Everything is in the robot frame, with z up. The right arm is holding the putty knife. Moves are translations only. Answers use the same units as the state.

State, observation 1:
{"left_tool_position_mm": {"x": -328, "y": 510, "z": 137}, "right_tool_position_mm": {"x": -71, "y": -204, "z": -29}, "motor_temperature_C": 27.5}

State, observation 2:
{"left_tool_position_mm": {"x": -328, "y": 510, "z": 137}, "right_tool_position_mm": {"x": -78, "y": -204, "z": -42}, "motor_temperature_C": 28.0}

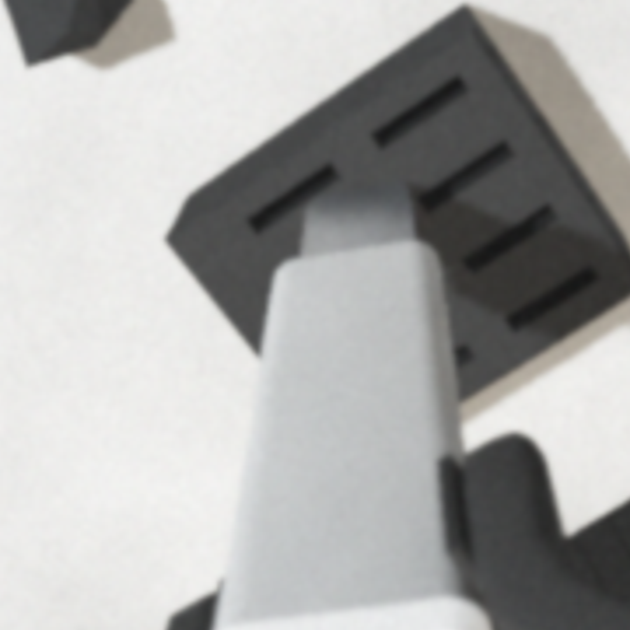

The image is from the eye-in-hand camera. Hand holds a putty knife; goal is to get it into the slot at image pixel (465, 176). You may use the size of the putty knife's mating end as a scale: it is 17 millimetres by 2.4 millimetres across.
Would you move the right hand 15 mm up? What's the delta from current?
{"x": 0, "y": 0, "z": 15}
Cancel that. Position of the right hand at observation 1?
{"x": -71, "y": -204, "z": -29}
